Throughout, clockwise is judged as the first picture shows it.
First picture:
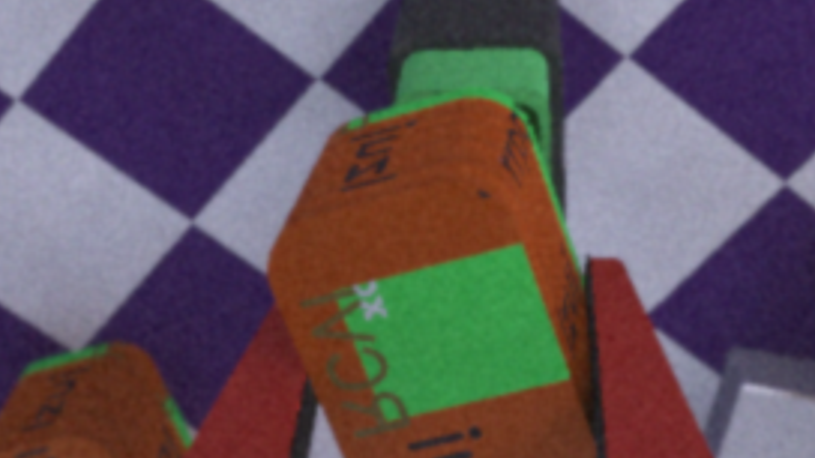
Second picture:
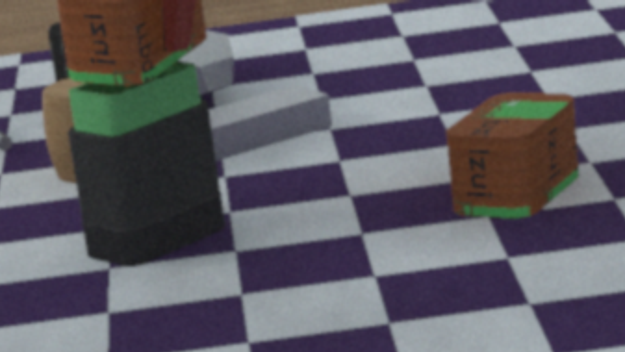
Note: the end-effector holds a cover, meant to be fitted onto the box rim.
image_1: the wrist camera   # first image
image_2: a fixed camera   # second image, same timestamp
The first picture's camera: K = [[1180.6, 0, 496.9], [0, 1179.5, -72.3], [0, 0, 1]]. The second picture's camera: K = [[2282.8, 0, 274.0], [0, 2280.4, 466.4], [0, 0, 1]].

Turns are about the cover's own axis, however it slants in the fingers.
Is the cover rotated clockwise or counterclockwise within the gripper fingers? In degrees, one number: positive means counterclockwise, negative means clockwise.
18

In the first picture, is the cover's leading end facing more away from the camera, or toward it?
Away
